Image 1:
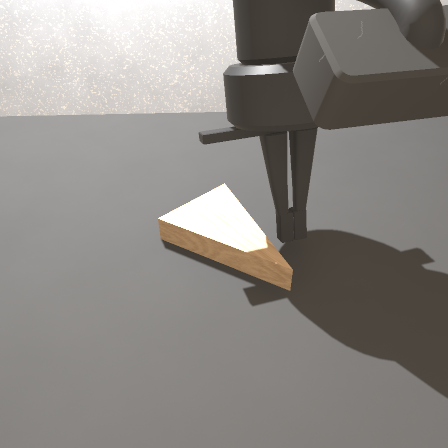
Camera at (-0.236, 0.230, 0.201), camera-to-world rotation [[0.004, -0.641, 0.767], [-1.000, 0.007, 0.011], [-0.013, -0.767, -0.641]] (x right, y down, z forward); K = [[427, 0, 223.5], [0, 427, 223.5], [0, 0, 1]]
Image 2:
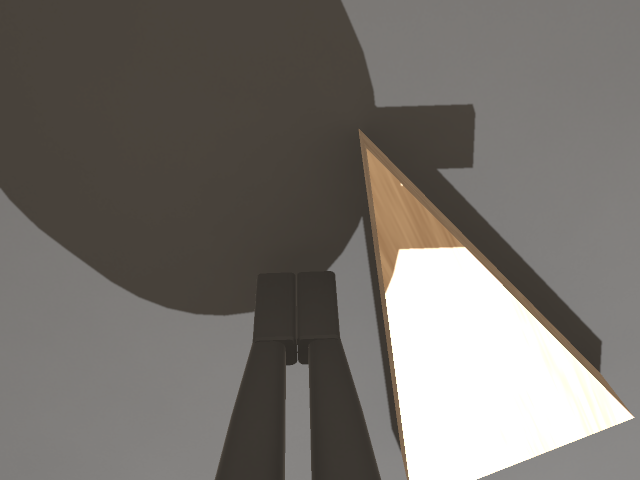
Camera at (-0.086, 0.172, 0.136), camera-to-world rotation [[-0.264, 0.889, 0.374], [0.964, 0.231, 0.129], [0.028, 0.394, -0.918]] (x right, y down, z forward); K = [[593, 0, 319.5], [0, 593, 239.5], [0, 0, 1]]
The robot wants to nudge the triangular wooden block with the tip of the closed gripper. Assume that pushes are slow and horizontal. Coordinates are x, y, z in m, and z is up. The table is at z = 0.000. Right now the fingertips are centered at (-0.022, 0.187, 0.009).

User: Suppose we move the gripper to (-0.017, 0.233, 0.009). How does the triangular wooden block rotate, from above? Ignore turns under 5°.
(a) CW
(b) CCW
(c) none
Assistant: a

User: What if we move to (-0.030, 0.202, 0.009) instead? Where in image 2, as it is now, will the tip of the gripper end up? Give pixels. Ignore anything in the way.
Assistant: (363, 268)

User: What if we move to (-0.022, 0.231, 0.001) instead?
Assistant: (456, 307)

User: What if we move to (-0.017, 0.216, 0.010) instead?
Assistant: (404, 329)

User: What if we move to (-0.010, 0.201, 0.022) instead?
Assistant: (339, 370)

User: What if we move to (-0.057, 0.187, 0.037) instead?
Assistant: (345, 187)
